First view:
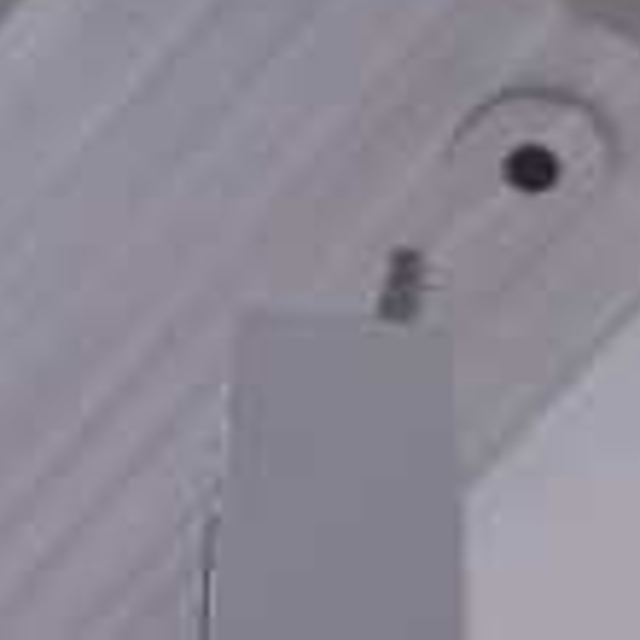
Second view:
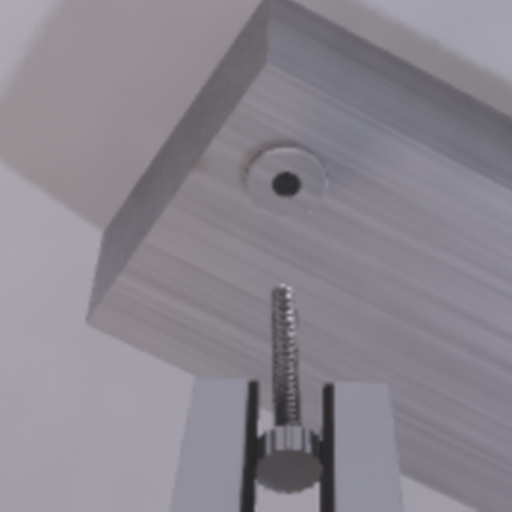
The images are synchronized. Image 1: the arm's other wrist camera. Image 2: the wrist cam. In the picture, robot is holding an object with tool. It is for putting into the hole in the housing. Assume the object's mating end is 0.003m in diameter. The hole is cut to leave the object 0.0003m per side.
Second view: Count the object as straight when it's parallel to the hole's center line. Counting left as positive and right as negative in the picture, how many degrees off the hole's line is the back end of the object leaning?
-2°
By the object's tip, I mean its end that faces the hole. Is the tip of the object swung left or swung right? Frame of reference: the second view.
It's swung left.
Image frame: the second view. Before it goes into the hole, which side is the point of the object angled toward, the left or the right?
It's angled toward the left.
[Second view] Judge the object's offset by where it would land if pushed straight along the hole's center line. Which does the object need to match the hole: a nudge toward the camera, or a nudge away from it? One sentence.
It needs a nudge toward the camera.
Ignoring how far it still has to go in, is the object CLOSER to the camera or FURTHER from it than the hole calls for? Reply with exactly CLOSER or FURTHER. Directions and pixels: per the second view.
FURTHER
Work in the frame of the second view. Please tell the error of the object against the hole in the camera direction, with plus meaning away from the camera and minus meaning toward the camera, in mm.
+7.3 mm
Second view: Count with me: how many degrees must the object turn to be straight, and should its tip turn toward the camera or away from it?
8 degrees, away from the camera.
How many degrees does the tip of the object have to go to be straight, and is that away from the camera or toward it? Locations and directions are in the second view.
8°, away from the camera
